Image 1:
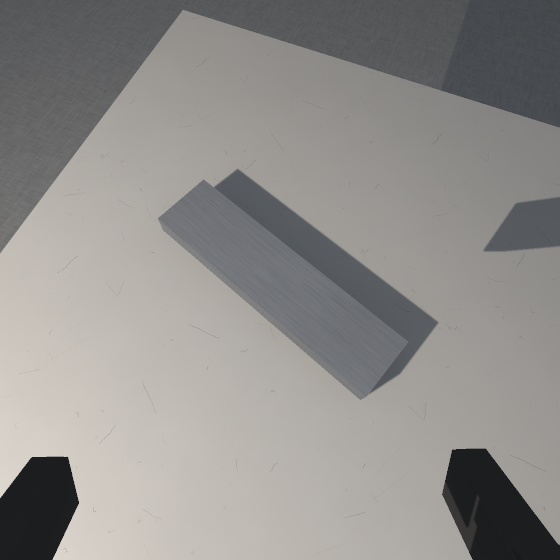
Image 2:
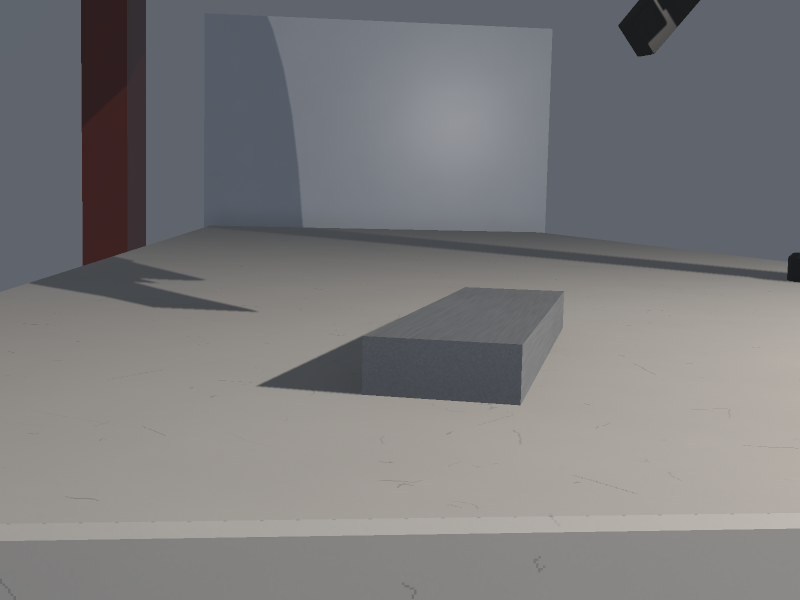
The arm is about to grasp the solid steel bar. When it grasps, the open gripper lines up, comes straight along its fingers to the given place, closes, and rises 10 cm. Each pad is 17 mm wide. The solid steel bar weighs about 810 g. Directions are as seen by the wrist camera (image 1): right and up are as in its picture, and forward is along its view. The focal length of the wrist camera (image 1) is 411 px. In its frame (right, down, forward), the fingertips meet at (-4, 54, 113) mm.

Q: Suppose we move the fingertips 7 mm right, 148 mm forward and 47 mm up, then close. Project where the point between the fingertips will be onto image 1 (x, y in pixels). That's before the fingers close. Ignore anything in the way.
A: (283, 291)

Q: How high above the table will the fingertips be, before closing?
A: 1 mm

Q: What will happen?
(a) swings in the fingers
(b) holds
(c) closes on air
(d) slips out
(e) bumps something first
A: e
